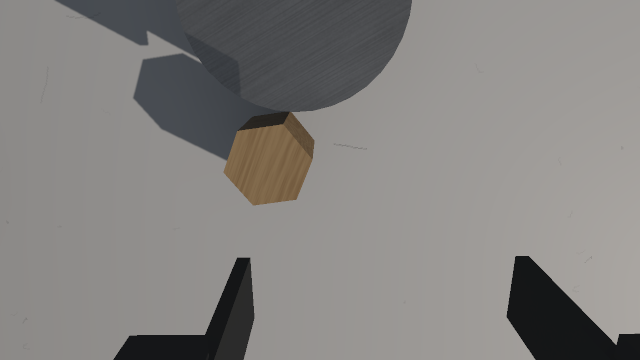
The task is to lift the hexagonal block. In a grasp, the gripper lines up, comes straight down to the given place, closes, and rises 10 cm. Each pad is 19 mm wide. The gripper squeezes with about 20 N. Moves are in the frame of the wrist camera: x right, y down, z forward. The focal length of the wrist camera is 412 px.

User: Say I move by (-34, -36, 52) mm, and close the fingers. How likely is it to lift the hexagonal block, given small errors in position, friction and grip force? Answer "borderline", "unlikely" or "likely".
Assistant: borderline
